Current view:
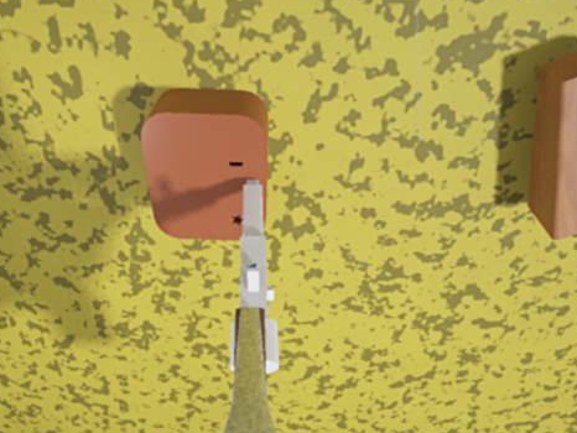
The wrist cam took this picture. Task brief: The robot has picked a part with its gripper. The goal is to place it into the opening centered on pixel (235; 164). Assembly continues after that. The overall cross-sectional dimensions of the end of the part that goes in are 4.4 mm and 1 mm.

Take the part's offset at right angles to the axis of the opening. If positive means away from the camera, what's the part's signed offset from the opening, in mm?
+5 mm
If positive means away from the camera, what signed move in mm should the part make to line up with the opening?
-5 mm
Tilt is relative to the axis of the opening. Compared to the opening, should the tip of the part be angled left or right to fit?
Right.
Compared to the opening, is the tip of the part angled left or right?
Left.
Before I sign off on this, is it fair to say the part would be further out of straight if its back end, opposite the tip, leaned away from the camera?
Yes
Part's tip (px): (252, 181)
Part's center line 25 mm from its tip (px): (253, 229)
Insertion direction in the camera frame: [0.01, -0.69, 0.73]
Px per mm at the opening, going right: 2.9
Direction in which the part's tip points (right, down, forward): [-0.04, -0.82, 0.57]
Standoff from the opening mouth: 0.1 cm
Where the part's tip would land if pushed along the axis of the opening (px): (252, 179)
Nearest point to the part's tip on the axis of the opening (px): (235, 165)
